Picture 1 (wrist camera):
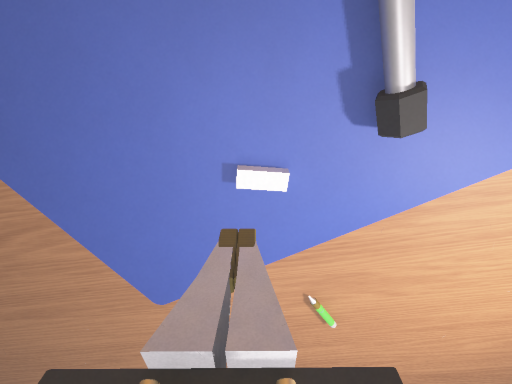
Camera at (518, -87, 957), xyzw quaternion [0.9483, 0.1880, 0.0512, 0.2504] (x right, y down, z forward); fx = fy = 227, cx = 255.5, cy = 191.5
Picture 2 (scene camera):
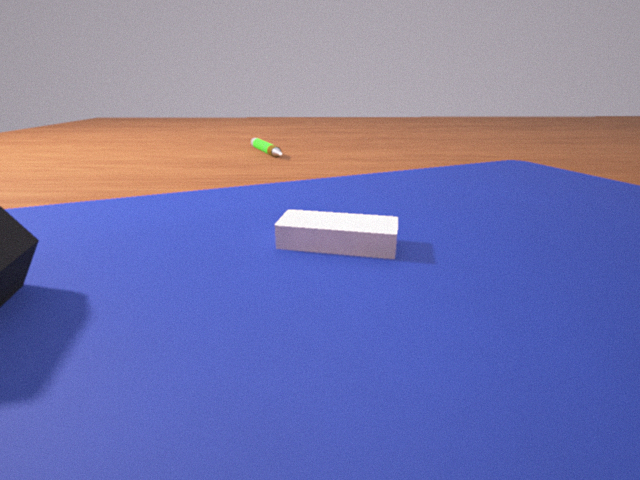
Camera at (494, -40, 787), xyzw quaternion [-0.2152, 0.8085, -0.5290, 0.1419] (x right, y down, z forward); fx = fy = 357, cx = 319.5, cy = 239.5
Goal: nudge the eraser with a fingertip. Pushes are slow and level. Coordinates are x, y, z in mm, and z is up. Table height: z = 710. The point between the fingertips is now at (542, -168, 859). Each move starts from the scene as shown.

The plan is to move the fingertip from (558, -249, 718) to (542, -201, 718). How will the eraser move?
It slides, and turns clockwise by about 30° (seen from above).

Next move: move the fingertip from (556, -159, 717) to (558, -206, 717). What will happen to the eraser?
It slides, and turns counterclockwise by about 35° (seen from above).

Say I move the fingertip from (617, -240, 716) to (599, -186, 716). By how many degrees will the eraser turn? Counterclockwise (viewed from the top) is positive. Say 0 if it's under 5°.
22

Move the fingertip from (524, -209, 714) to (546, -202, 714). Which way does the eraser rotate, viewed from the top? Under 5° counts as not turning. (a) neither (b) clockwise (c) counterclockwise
a

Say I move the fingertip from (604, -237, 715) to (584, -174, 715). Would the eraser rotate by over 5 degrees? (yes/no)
yes

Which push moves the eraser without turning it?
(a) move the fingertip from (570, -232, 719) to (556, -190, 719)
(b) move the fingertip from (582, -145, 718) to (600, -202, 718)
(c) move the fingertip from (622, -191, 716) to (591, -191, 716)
(c)
